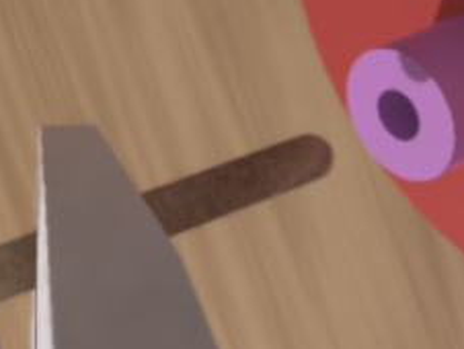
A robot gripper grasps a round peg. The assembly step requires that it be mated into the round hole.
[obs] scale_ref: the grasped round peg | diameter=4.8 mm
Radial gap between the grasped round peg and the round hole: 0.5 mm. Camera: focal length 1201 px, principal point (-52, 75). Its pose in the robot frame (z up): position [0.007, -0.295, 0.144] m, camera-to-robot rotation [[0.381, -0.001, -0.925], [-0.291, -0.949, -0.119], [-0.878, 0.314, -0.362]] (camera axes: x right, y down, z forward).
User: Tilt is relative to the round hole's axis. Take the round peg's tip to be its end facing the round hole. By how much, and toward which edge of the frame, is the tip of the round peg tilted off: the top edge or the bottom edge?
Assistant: 3° toward the bottom edge
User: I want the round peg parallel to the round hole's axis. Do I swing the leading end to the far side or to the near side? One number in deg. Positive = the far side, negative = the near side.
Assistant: -3
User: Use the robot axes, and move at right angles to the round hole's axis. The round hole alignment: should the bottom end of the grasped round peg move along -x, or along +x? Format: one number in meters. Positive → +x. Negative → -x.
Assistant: 0.001
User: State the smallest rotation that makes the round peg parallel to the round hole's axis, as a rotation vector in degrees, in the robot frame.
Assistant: [3, -2, 0]
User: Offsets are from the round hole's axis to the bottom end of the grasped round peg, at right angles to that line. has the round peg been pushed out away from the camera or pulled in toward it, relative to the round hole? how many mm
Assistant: pushed out away from the camera, 1 mm
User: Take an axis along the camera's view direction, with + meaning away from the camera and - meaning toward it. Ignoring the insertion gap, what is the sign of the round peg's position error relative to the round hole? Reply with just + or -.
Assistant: +
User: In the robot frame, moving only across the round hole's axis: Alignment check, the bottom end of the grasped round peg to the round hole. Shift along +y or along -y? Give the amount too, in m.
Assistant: 0.001 m +y
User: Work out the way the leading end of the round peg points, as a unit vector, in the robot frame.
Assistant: [-0.04, -0.06, -1.00]
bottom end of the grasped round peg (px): (326, 151)
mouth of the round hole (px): (397, 115)
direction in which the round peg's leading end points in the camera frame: [0.88, -0.26, 0.41]
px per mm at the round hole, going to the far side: 6.5
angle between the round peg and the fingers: 62°
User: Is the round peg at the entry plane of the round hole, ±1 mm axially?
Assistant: no
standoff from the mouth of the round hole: 0.009 m
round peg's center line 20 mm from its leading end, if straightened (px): (165, 221)
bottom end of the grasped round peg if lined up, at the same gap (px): (329, 145)
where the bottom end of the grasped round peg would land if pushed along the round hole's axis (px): (394, 120)
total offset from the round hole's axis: 0.001 m
